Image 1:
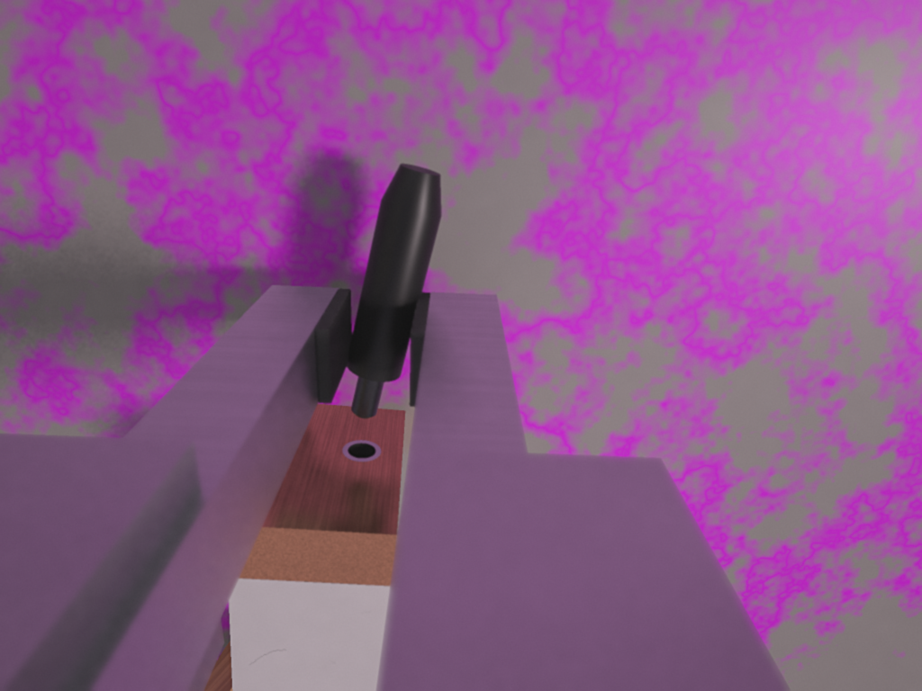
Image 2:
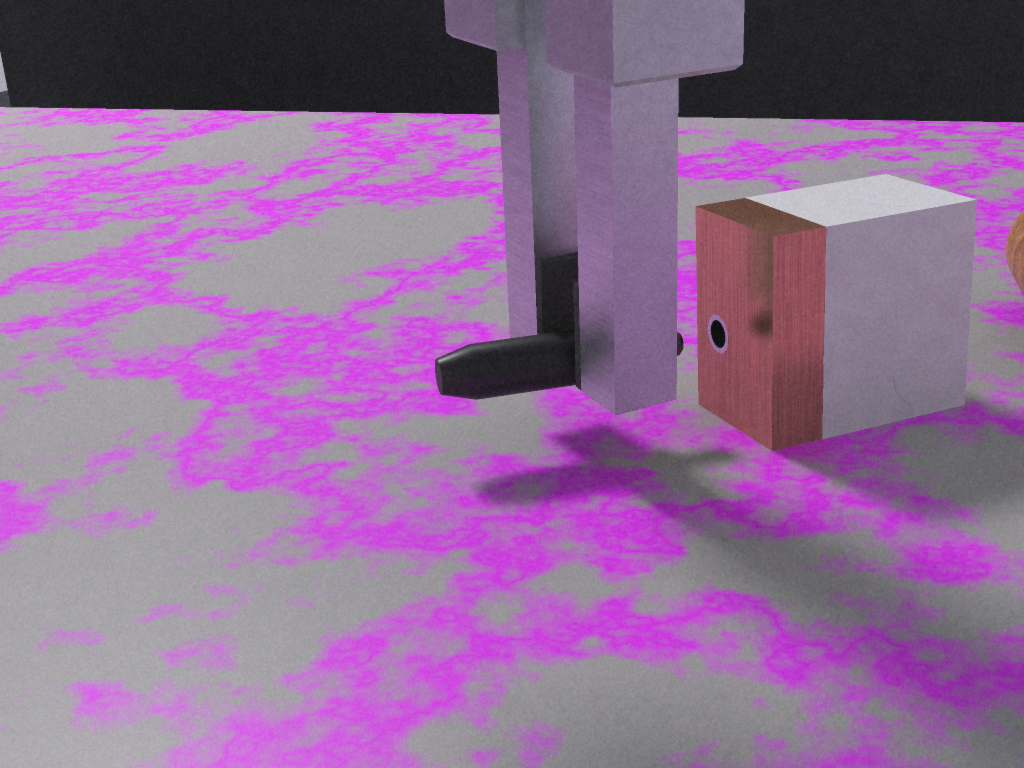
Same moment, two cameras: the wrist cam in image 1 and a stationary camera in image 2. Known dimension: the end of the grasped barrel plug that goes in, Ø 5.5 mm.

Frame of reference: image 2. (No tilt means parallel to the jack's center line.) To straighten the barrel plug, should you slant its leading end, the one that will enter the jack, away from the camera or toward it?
away
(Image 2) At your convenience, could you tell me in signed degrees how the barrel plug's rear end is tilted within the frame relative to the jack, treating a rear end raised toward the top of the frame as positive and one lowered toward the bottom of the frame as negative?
+3°
